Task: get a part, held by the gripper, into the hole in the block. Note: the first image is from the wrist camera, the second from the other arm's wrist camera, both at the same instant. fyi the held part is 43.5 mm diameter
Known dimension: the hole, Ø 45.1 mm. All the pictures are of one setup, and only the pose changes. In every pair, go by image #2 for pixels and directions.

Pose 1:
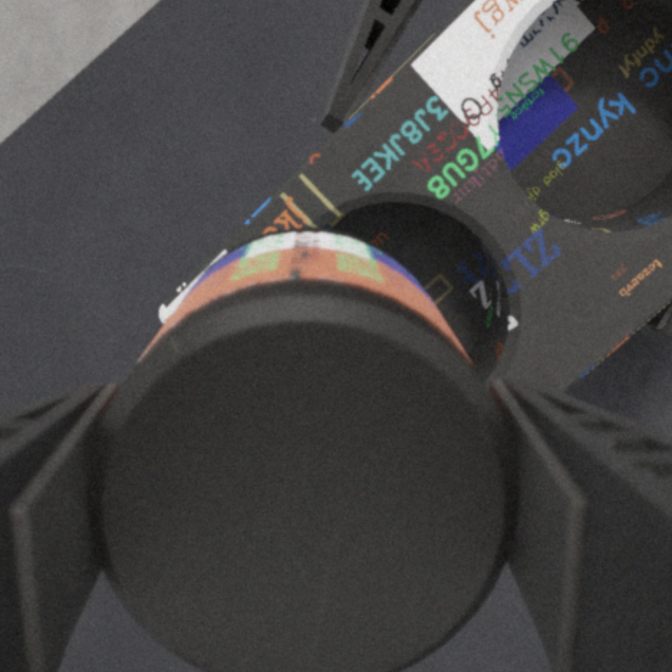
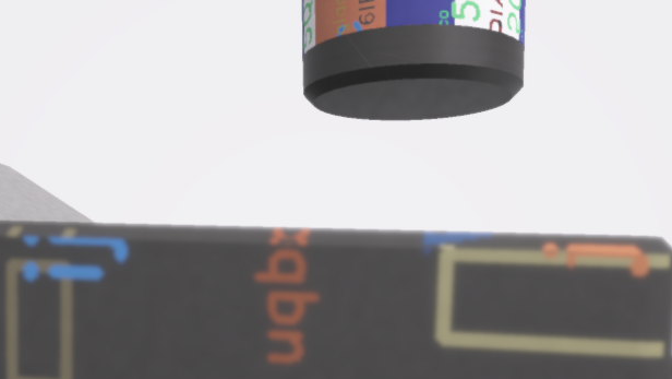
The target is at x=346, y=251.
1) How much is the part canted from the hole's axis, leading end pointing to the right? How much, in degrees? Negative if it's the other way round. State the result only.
+2.3

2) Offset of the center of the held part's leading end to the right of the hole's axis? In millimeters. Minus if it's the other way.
+12

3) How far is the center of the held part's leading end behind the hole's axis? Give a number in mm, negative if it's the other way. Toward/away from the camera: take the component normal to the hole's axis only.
+9

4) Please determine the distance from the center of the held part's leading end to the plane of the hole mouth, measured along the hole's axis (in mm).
30 mm

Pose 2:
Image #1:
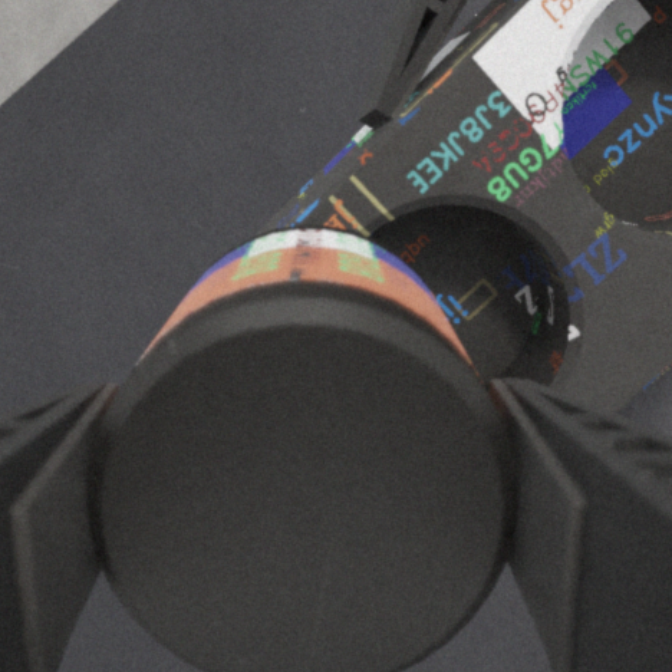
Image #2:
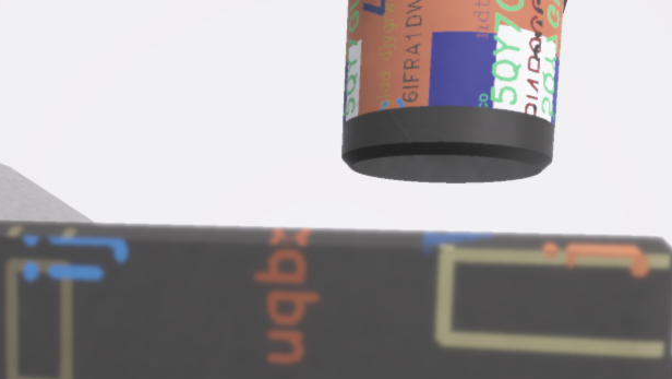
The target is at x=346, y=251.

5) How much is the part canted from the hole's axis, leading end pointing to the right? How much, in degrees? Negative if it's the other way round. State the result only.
-0.6

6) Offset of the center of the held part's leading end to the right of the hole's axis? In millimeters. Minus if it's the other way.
+19

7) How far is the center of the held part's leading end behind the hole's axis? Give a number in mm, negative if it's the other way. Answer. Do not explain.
+16

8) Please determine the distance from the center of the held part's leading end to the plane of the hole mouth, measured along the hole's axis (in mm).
18 mm

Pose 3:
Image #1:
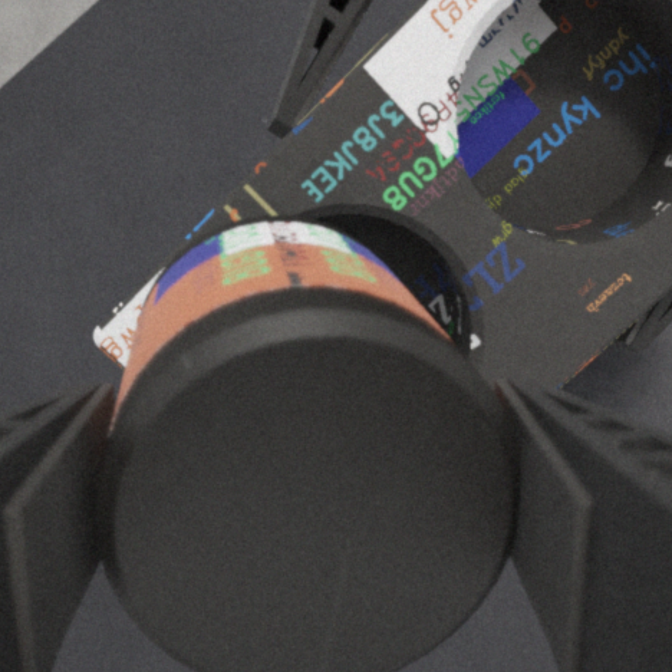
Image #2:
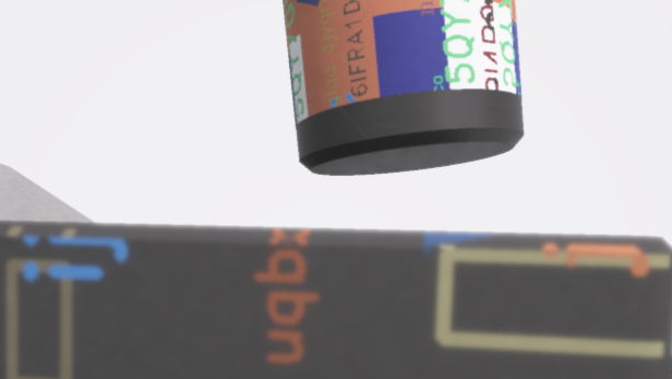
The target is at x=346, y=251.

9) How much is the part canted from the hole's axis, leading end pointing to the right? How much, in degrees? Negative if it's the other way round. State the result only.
+7.5

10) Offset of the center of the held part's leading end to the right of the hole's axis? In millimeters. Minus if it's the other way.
+12

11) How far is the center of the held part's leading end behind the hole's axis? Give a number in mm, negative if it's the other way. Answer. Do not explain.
+5

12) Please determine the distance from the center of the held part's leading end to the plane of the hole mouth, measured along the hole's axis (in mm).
18 mm
